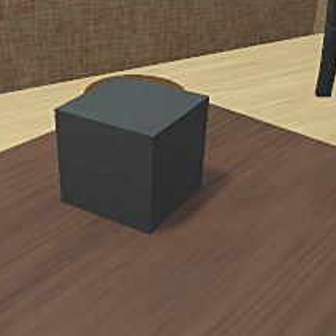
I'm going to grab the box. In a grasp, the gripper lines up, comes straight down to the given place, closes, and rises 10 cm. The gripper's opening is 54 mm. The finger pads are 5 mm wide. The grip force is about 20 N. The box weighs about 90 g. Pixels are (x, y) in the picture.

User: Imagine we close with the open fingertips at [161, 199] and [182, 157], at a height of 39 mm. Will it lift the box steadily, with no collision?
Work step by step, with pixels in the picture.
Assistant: Way in: a finger hits the box at [181, 110].
Answer: No.
